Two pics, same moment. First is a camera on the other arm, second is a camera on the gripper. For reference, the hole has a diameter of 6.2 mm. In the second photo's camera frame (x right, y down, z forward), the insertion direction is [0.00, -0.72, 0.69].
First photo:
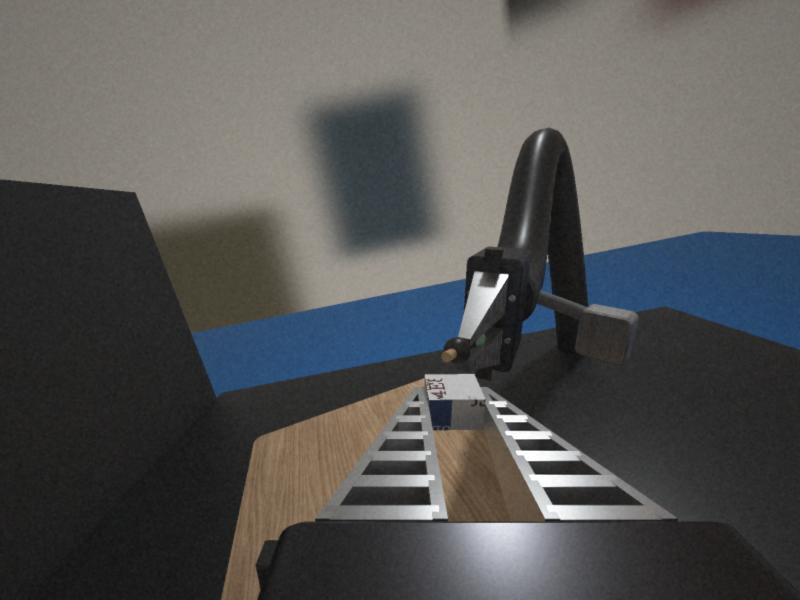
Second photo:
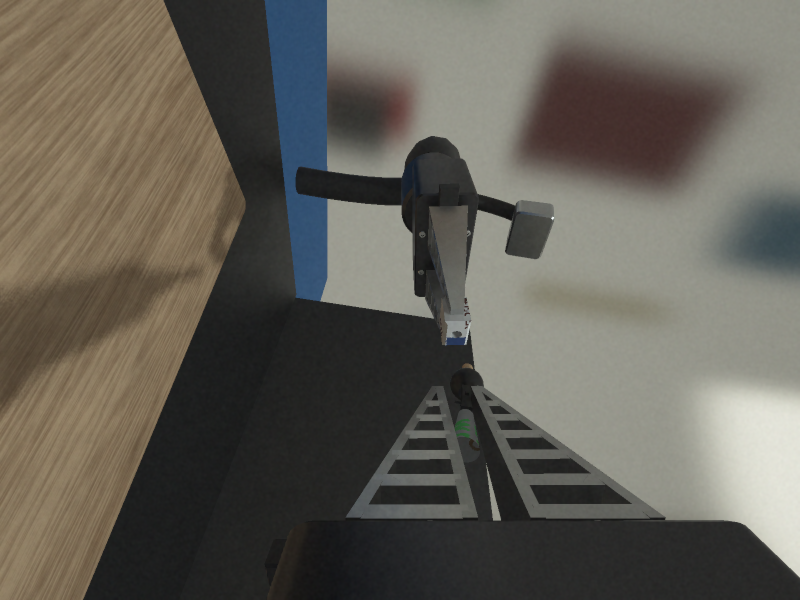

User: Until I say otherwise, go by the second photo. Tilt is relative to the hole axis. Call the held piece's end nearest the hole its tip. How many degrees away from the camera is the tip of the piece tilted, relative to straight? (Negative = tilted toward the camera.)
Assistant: 33°

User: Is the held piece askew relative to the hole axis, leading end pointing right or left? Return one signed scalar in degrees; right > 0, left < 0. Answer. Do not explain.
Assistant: +6

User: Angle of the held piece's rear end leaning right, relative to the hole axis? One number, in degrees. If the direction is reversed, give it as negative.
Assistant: -6

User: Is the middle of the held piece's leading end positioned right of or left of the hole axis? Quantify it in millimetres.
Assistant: 2.9 mm right

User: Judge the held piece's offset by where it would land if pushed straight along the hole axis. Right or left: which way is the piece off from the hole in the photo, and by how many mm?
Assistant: Right, 2.9 mm

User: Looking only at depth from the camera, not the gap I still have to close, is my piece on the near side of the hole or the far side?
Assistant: It's on the near side.

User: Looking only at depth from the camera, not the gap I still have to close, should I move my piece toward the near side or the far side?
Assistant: Toward the far side.

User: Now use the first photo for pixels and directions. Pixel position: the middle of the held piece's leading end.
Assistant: (446, 357)

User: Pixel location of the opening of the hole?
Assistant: (449, 386)

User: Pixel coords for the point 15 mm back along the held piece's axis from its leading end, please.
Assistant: (456, 351)

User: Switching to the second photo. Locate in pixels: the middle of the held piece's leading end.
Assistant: (467, 368)

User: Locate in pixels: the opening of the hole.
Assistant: (456, 334)

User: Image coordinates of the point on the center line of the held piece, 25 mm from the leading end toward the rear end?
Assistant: (466, 394)

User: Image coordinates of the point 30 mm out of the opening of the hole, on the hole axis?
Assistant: (463, 383)

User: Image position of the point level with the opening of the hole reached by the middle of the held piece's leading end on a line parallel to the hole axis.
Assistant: (461, 332)

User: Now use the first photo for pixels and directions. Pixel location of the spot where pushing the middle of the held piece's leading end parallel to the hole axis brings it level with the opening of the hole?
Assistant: (453, 381)

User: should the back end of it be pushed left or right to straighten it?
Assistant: left

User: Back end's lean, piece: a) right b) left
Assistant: a
